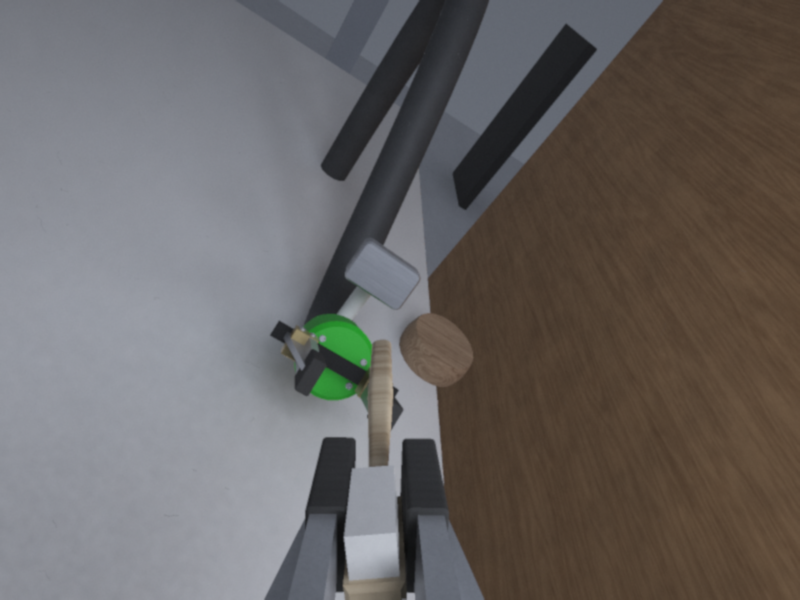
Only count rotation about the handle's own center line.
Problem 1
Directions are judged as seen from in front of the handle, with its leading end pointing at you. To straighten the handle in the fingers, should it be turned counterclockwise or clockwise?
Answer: counterclockwise
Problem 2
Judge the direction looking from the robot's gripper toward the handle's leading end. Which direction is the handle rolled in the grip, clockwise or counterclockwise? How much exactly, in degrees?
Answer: 6.1° counterclockwise
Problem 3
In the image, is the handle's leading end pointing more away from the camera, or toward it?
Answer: away
